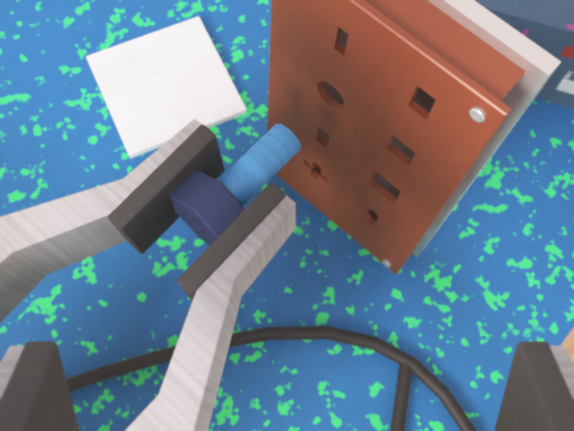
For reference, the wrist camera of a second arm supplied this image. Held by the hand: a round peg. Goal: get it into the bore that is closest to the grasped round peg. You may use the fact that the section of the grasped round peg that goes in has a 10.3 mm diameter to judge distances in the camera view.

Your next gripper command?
It's lined up and straight, so slide it straight in.
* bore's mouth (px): (330, 95)
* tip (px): (287, 137)
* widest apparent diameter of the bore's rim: 35 px
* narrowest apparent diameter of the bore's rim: 16 px
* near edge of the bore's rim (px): (336, 89)
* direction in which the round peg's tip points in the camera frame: [0.67, -0.68, 0.29]
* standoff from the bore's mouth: 0.0195 m
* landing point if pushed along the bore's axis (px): (330, 95)
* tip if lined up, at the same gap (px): (287, 137)
